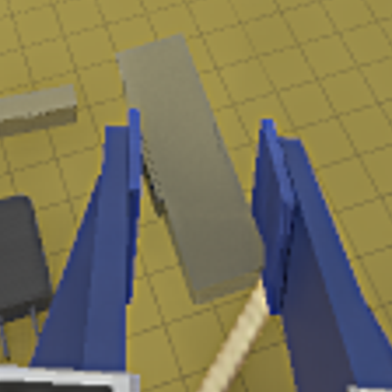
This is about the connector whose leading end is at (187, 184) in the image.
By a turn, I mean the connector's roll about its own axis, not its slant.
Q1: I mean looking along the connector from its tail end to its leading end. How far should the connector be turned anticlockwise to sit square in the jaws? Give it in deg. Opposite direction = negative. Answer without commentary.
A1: -20.7
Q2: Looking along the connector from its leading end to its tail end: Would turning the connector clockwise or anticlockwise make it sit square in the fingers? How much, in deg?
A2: 20.7° anticlockwise
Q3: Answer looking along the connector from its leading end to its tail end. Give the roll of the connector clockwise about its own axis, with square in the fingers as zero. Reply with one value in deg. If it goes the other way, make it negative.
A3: 20.7
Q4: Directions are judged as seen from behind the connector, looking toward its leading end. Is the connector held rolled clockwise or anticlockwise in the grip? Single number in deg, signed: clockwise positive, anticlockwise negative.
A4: -20.7
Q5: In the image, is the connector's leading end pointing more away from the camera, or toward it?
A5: away
